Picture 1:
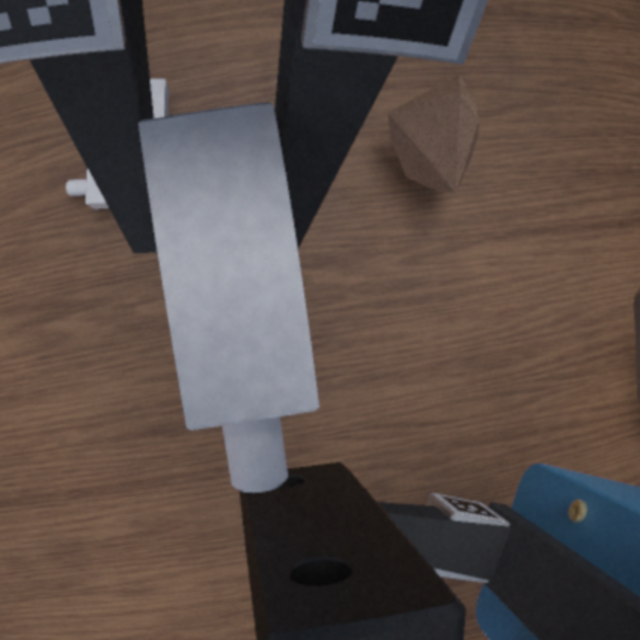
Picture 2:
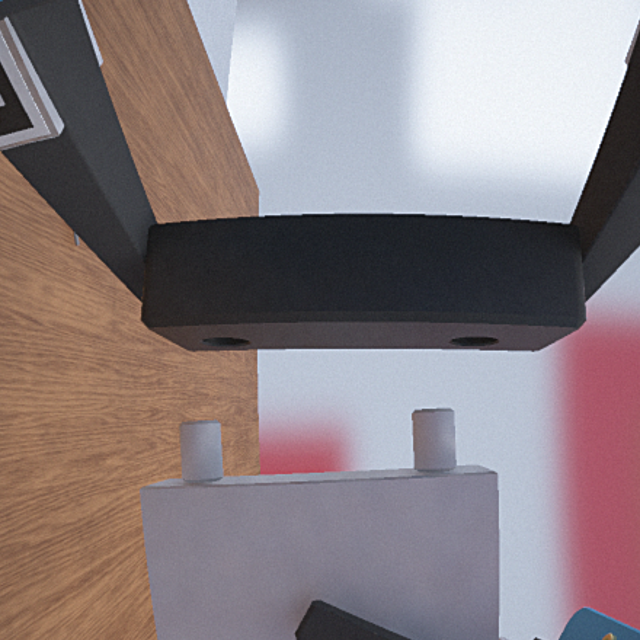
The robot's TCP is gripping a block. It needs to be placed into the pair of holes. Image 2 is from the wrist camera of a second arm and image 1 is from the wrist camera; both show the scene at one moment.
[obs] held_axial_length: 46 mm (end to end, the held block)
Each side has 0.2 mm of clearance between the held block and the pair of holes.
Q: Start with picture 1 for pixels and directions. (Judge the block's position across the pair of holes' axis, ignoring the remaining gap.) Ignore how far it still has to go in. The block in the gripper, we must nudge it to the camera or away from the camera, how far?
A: To the camera, 5.8 mm.
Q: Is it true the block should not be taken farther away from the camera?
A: Yes
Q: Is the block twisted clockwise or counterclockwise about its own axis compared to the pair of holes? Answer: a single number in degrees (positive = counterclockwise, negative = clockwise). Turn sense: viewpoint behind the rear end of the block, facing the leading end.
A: 0.0
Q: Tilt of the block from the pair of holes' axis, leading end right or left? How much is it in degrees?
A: Right, 2.4°
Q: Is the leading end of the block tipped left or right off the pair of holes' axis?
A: Right
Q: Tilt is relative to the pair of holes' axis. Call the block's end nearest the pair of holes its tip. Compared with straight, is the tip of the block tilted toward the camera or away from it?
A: The tip is tilted 3.0° away from the camera.
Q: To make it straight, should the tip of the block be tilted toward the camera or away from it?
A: The tip should be tilted 3.0° toward the camera.
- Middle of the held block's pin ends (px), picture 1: x=250, y=442
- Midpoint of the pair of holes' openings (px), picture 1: x=298, y=516
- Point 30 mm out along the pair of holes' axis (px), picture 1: x=281, y=329
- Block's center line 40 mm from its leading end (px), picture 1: x=213, y=201
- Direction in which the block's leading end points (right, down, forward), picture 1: [0.15, 0.97, 0.17]
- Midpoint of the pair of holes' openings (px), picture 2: x=349, y=340
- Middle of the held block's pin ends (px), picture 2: x=313, y=414
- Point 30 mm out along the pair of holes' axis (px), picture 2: x=349, y=525
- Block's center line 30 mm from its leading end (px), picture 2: x=323, y=583
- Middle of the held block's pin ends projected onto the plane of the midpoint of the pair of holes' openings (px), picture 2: x=314, y=347
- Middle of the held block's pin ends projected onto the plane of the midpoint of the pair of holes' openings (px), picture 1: x=257, y=508
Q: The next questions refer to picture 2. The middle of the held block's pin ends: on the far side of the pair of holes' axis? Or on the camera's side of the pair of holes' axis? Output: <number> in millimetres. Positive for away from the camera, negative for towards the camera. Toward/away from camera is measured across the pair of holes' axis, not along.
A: 6.7
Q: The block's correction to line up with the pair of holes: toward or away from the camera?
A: Toward
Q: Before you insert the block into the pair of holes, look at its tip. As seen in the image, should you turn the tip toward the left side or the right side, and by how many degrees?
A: The right side, 3.0 degrees
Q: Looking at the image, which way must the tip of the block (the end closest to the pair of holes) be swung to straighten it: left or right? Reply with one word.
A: right
